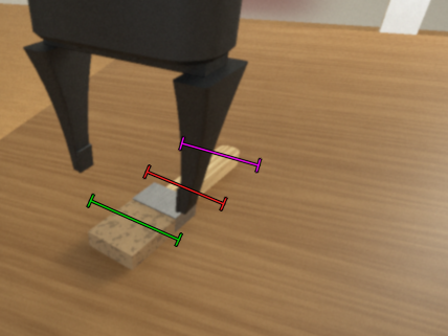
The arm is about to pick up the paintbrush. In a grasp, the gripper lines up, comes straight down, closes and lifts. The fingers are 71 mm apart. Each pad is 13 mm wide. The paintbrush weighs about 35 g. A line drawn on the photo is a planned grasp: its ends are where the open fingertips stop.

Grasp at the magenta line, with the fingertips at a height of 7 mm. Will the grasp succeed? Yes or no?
Yes
